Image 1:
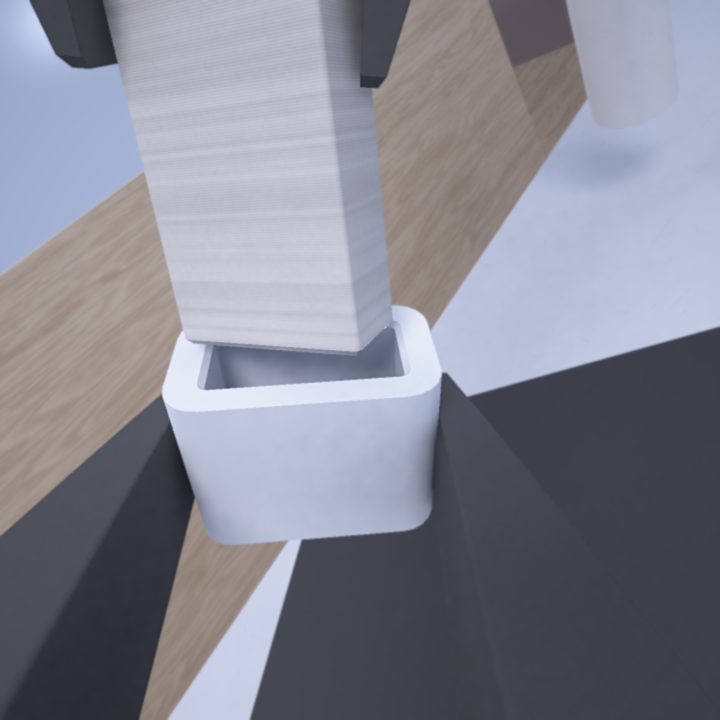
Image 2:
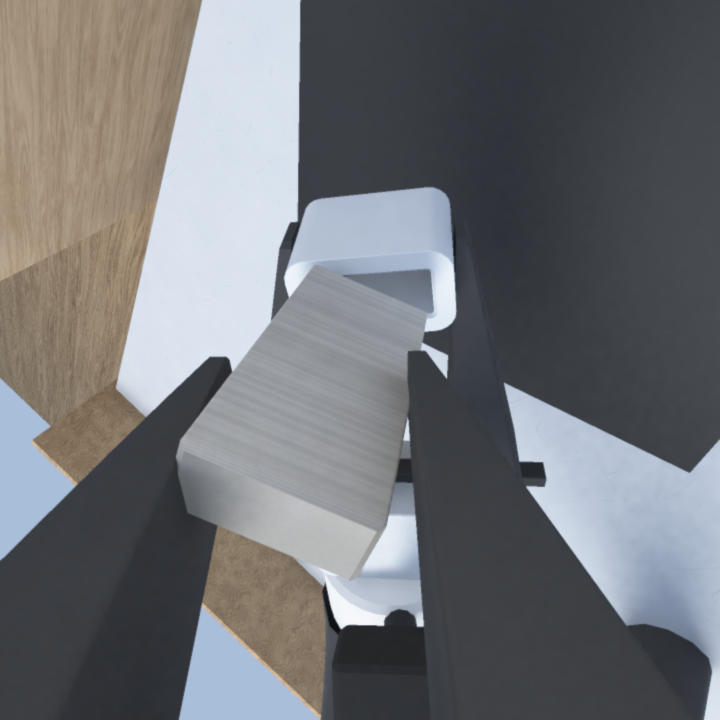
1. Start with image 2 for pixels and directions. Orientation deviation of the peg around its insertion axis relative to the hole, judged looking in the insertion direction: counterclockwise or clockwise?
clockwise
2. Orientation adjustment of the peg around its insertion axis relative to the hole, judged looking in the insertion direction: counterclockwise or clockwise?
counterclockwise
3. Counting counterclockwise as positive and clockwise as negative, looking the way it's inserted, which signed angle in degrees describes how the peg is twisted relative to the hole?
-27.7°
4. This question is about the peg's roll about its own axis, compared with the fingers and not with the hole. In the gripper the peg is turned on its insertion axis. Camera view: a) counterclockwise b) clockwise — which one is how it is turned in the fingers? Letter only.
b
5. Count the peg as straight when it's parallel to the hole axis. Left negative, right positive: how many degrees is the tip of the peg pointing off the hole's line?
7.0°
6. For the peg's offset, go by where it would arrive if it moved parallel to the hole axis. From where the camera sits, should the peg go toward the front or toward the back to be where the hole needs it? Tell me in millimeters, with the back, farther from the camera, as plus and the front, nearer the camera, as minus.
-0.9 mm
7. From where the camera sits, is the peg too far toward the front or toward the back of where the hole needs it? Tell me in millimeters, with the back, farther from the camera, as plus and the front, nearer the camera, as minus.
+0.9 mm
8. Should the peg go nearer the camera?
Yes
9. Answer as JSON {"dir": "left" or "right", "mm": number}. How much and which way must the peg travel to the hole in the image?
{"dir": "right", "mm": 2.1}
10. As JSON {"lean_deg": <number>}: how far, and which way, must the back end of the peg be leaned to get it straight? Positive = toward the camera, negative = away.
{"lean_deg": -13.7}
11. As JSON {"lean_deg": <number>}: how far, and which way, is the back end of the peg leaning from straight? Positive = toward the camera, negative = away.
{"lean_deg": 13.7}
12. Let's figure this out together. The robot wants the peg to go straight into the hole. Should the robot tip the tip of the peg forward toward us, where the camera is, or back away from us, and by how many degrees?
Forward toward us, 13.7 degrees.
